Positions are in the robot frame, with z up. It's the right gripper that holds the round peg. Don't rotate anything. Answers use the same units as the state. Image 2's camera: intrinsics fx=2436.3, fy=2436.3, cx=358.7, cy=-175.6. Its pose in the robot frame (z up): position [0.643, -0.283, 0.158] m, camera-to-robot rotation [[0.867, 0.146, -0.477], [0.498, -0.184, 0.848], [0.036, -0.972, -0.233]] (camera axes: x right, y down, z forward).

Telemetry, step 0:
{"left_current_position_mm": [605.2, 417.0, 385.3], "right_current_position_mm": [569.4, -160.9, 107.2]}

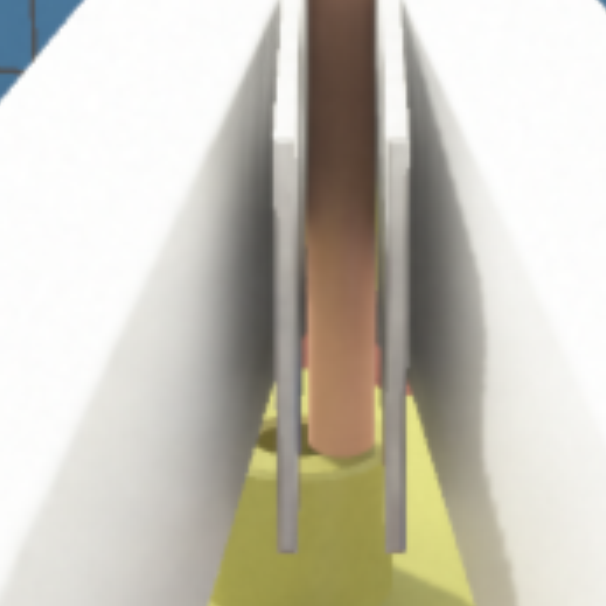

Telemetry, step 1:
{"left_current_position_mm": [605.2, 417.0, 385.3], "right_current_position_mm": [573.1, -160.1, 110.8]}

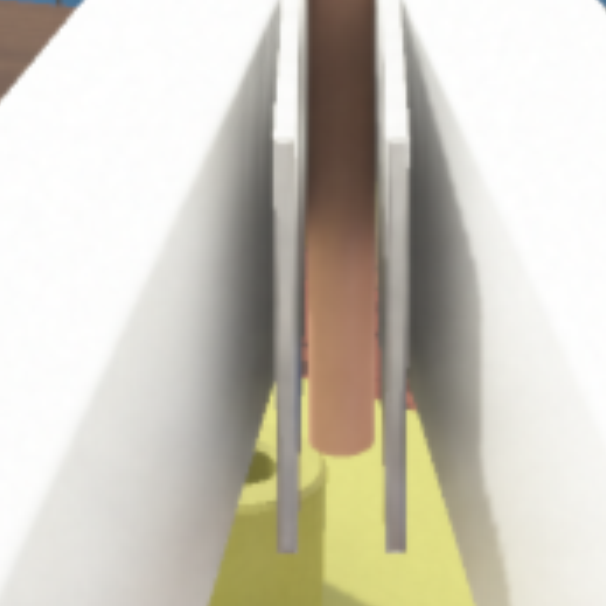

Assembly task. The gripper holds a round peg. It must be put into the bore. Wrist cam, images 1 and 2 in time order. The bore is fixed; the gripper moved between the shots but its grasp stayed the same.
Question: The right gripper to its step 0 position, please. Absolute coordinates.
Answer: [569.4, -160.9, 107.2]
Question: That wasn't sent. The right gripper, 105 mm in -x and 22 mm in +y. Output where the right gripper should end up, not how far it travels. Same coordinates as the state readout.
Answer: [468.1, -138.1, 110.8]
